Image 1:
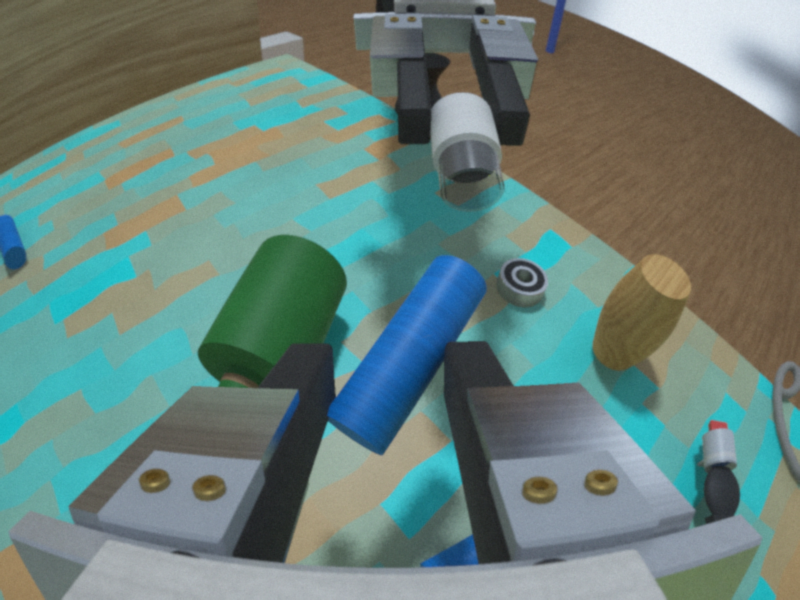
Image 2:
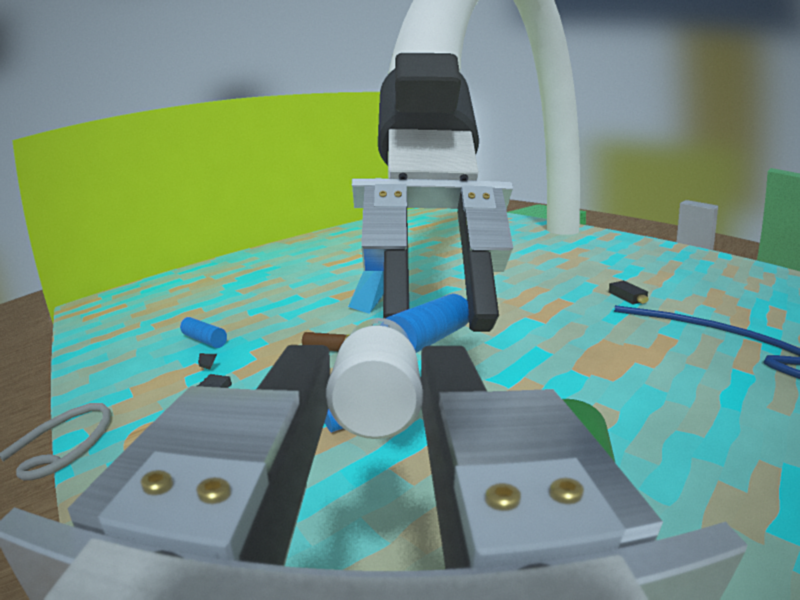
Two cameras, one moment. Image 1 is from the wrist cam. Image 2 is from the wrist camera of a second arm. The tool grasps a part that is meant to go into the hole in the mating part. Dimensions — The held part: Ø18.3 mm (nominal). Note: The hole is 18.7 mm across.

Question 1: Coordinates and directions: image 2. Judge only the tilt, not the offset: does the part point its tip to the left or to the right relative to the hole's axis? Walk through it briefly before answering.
Tip at (396, 337)
50 mm back along its center line: (450, 313)
If it were straight, that would be at (395, 310)
The difference has a component of 53.6 px to the right
At about 1.98 px/mm, that's 53.6 / 1.98 = 27.1 mm
Its tail end leans asin(27.1 / 50) = 33° that way, so its tip points to the left
Final answer: left
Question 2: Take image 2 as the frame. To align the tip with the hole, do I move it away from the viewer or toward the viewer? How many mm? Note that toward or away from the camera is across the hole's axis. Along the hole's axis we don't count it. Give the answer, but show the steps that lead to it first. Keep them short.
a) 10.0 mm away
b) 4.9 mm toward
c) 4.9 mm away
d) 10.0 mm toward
Image 2: tip at (396, 337), hole at (378, 348)
Image 1: tip at (459, 277), hole at (472, 190)
Let g be the gap along the axis, d the offset away from image 2's camera, and s the offset to the right in image 2
s ≈ 6.6 mm
In image 2 it looks 5.1 mm out along the axis: 0.31 g - 0.95 d + 0.07 s = 5.1
In image 1 it looks 24.7 mm out along the axis: 0.74 g + 0.66 d - 0.13 s = 24.7
Solving: g = 30.1 mm, d = 4.9 mm
Final answer: b
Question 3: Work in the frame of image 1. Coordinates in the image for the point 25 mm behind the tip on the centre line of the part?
(415, 343)
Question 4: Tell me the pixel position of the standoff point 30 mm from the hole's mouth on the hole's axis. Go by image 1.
(483, 267)
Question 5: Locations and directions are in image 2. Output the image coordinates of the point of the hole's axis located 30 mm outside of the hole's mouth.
(380, 325)
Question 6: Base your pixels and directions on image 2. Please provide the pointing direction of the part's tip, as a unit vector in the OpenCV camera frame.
[-0.53, 0.17, -0.83]
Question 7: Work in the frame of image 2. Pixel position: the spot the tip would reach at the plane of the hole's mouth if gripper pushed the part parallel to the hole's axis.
(398, 363)
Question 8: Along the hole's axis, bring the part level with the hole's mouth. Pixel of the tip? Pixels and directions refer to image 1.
(451, 201)
